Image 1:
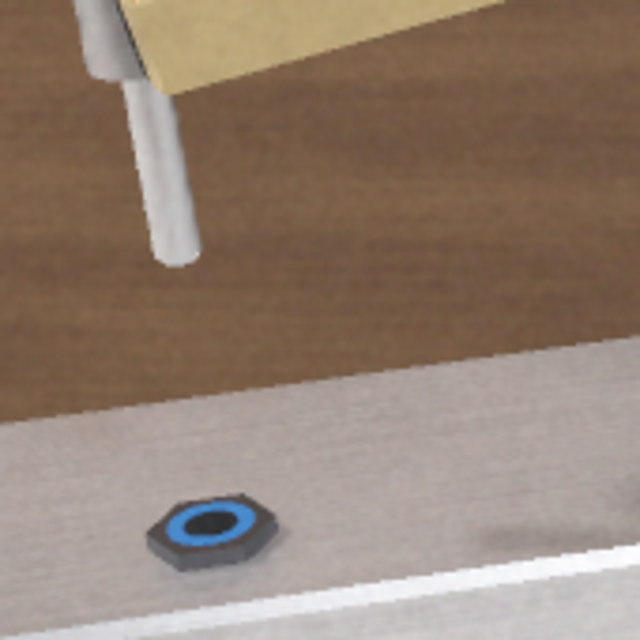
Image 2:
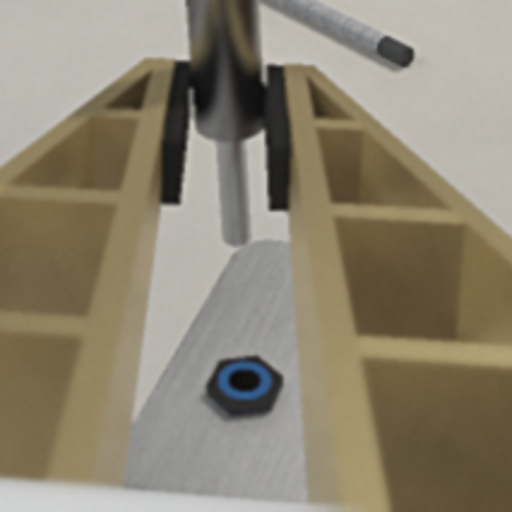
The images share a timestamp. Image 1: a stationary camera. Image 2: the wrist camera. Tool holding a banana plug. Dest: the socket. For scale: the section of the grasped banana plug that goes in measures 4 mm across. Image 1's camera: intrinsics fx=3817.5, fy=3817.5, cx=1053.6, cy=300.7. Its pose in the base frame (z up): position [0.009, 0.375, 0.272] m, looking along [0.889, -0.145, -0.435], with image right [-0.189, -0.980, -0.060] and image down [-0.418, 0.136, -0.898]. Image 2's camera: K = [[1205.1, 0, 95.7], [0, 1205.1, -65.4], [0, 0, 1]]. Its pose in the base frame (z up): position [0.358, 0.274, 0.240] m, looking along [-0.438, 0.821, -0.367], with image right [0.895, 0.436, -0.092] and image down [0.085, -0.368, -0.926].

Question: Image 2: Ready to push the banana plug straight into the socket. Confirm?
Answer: Not yet. Shift the banana plug 1 mm further from the camera. Then slide it straight in.
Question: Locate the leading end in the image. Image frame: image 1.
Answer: x=179, y=258
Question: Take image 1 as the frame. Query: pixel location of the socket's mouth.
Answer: x=210, y=524
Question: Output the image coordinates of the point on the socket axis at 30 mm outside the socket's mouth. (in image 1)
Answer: x=154, y=207
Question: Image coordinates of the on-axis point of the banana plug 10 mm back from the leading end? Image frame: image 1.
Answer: x=159, y=149
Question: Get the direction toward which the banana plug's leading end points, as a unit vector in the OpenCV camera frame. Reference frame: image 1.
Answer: [0.06, 0.90, 0.44]
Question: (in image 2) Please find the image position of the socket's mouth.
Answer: x=244, y=380
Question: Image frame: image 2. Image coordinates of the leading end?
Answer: x=237, y=241
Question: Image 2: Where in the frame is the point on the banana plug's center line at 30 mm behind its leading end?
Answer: x=224, y=39
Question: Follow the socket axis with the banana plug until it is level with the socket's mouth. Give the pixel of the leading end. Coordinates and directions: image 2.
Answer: x=245, y=387
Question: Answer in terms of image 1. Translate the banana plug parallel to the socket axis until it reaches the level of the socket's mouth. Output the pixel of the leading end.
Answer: x=225, y=518
